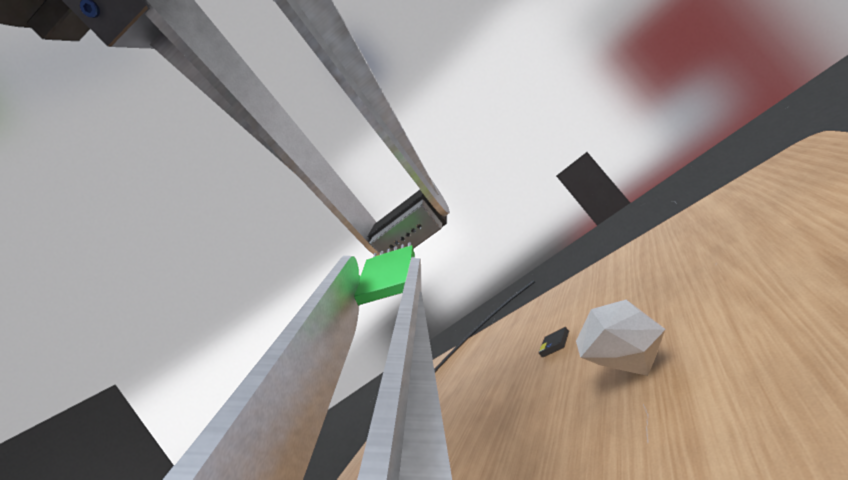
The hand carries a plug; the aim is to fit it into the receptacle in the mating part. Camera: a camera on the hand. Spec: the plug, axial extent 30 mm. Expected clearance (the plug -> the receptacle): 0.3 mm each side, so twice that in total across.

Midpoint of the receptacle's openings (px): (405, 236)
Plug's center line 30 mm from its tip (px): (382, 293)
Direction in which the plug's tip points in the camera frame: [0.01, -0.38, 0.92]
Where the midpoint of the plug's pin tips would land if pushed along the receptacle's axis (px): (393, 244)
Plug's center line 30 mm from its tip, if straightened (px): (378, 288)
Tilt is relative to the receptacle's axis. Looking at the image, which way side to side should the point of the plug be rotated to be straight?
Right
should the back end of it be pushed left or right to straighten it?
left
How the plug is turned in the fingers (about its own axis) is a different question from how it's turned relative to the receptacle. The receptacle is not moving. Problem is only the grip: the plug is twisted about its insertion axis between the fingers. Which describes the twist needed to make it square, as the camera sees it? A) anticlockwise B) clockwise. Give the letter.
B
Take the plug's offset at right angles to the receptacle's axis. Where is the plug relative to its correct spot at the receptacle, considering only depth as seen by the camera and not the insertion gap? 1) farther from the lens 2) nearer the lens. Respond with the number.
1
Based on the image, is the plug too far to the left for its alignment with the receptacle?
Yes
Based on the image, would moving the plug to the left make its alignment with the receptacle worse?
Yes
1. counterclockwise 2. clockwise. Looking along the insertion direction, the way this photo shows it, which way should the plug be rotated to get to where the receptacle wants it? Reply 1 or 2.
1
